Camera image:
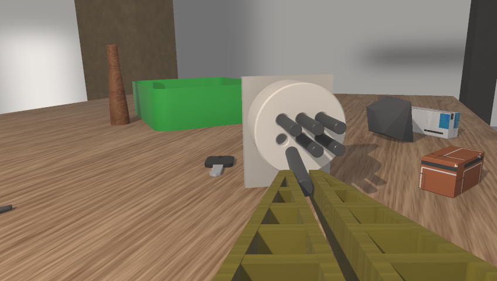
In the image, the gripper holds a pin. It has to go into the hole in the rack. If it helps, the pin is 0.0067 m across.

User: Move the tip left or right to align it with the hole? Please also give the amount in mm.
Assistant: right, 2.2 mm
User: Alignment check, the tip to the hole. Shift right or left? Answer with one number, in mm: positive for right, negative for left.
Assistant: 2.2
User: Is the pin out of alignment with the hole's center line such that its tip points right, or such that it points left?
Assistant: right
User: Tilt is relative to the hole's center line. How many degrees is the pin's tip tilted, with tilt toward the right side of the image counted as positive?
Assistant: 10°
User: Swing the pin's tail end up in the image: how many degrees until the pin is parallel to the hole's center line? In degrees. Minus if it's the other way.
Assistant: -1
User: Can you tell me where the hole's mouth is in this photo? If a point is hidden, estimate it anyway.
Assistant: (282, 140)
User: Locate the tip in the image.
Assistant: (291, 152)
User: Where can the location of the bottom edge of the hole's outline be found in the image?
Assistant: (282, 145)
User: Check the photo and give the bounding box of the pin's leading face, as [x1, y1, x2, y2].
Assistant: [285, 146, 298, 158]
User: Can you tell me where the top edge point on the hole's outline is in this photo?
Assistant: (282, 134)
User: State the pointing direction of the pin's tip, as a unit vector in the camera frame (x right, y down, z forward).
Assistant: [0.04, -0.21, 0.98]
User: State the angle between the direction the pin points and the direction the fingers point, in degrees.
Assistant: 2°
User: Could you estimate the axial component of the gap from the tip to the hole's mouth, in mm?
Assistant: 29.5 mm
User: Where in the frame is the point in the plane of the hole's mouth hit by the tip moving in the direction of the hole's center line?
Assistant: (279, 139)
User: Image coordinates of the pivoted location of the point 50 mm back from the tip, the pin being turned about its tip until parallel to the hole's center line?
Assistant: (326, 188)
